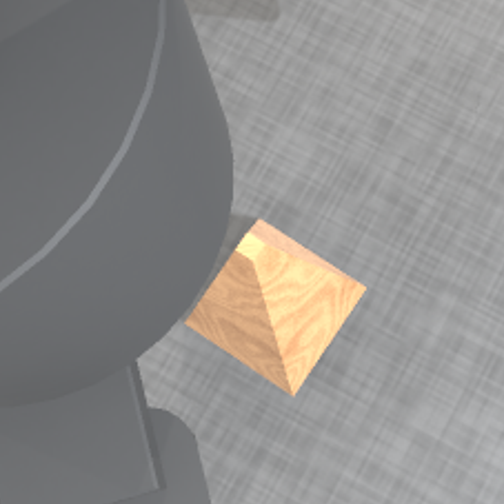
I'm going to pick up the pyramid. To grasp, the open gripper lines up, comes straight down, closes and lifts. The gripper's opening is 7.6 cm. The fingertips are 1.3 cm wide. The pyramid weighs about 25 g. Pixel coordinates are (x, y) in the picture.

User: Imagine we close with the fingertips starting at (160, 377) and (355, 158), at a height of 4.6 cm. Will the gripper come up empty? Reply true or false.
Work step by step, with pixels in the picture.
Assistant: Way in: clear.
The fingers overlap it by 1.9 cm from their tips.
Width at the pads: 1.6 cm
Once gripped, the pads press on it about 15° from head-on.
Weight: about 25 g
Center of mass: (270, 292), 0.0 cm horizontally from the middle of where it's gripped
The pads can hold that.
Answer: false
